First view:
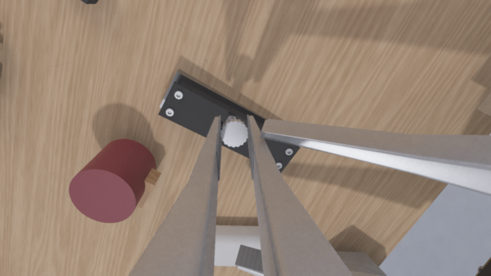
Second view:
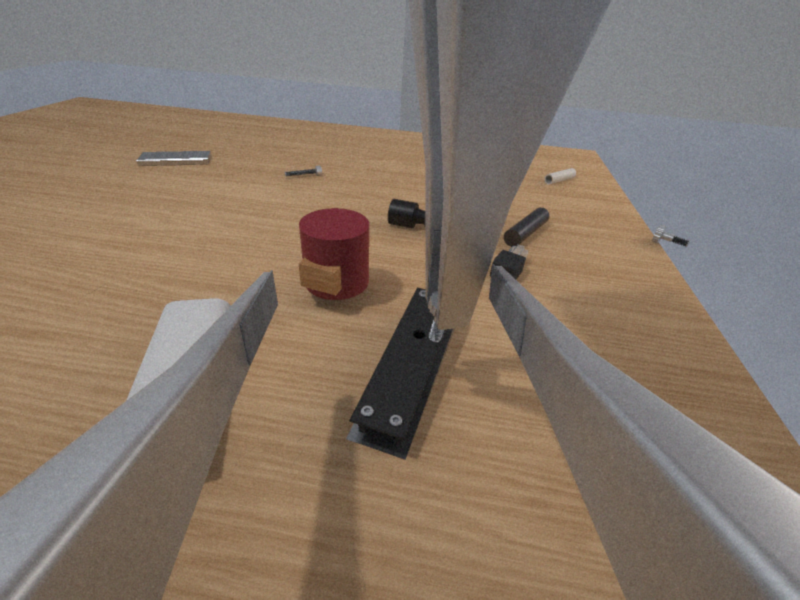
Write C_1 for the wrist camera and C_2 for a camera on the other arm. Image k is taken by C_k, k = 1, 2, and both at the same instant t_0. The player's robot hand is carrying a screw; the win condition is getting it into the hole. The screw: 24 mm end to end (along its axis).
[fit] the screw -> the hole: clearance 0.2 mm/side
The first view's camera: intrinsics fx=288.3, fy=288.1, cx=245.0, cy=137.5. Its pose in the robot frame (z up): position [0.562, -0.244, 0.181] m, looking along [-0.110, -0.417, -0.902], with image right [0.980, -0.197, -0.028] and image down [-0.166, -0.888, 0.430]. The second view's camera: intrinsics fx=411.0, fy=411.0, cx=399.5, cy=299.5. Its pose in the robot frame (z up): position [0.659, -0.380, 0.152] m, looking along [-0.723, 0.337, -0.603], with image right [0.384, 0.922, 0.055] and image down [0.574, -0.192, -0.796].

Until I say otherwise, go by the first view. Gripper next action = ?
Tilt the screw's back end 2.9° to the left and 7.4° away from the viewer, pivoting on its tip. Move the screw 8 mm to the left and 6 mm away from the viewer. Then guide it straight in.
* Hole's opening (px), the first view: (217, 124)
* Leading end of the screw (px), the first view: (231, 120)
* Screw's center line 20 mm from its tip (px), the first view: (234, 131)
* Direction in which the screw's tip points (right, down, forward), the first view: [-0.11, -0.35, 0.93]
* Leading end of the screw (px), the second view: (434, 337)
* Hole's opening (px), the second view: (419, 334)
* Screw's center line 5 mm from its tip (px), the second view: (437, 330)
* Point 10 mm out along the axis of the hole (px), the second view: (420, 319)
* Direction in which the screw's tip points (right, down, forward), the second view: [-0.16, 0.71, 0.68]
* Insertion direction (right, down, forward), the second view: [-0.03, 0.74, 0.67]
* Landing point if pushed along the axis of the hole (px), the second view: (433, 345)
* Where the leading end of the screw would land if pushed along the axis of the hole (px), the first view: (231, 116)
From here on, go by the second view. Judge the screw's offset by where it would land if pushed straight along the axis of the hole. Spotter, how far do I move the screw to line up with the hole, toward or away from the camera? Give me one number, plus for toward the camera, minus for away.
-7 mm
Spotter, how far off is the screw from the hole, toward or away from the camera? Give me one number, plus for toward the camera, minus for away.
+7 mm
